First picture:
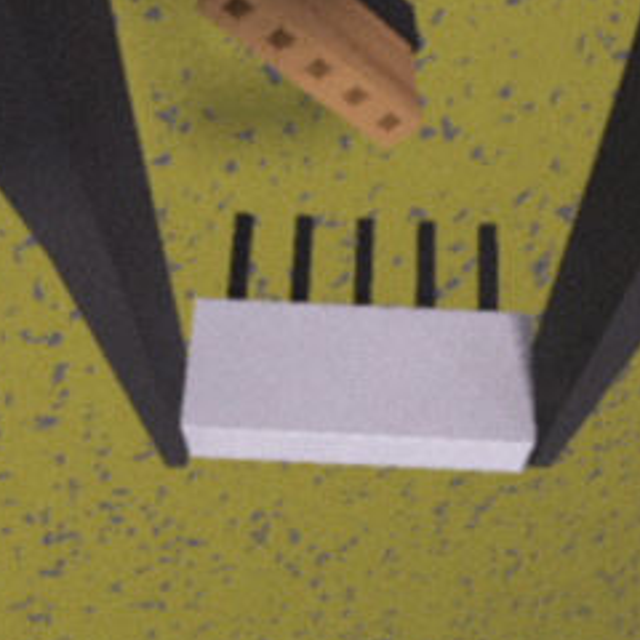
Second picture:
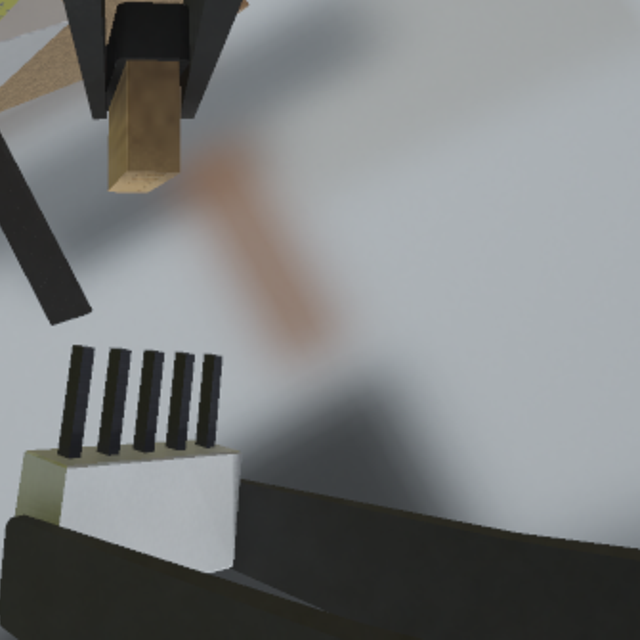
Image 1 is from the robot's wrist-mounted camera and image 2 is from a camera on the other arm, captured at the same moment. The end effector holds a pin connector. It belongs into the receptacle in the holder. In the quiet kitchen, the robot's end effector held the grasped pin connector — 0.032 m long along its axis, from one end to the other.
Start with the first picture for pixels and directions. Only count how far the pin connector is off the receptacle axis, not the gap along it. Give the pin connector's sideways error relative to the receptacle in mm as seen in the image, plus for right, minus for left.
+4.2 mm
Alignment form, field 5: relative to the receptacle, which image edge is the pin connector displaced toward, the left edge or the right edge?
Right edge
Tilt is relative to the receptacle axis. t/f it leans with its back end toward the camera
false
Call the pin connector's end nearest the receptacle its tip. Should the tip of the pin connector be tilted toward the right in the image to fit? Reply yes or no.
no
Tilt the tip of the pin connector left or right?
Left
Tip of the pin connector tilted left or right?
Right
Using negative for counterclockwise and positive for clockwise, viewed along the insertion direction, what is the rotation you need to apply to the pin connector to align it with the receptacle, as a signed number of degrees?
+48°
